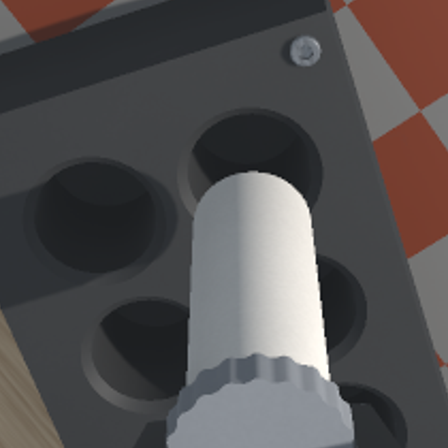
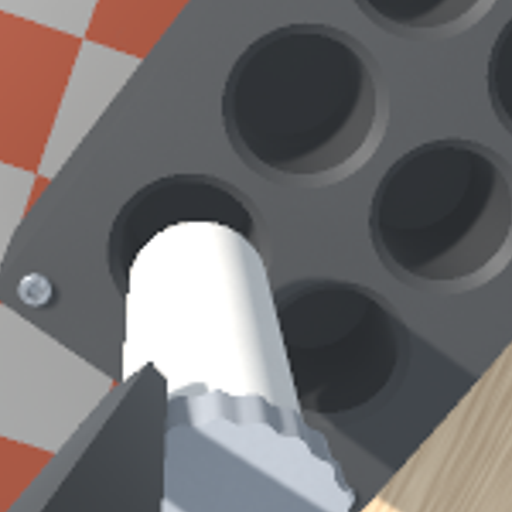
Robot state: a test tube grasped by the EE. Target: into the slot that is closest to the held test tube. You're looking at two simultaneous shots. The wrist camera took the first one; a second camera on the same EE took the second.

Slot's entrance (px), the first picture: x=250, y=176
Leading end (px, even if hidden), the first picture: x=252, y=223
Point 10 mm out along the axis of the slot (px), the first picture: x=251, y=199
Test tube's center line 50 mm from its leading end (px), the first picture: x=257, y=376
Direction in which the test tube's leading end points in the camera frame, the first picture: [0.00, -0.49, 0.87]
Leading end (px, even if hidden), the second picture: x=198, y=285
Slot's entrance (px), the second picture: x=189, y=253
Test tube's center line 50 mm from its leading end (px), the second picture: x=211, y=438
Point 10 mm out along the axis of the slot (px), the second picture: x=191, y=273
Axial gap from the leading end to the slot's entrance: 17.5 mm
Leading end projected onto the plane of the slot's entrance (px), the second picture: x=195, y=249
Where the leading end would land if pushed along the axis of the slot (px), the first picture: x=250, y=181
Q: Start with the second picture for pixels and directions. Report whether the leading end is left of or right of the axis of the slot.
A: Right
